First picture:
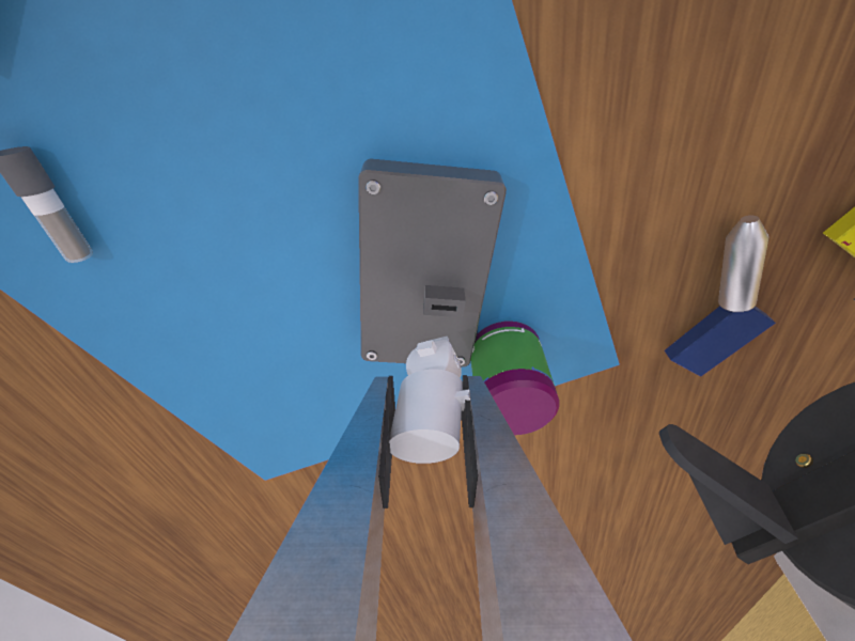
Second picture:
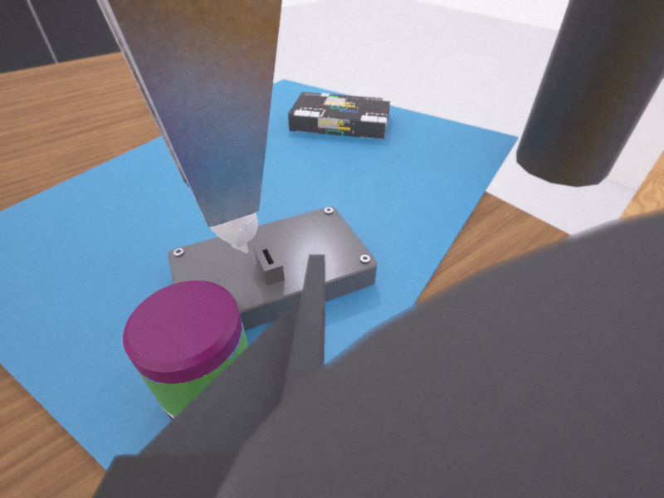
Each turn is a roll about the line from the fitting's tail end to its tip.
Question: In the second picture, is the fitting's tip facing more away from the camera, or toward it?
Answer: Away
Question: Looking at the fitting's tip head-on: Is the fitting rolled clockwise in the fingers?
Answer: Yes
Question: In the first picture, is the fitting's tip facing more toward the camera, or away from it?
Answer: Away
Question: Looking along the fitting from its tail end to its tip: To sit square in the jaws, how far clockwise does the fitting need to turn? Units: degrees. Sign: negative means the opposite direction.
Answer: 22.6
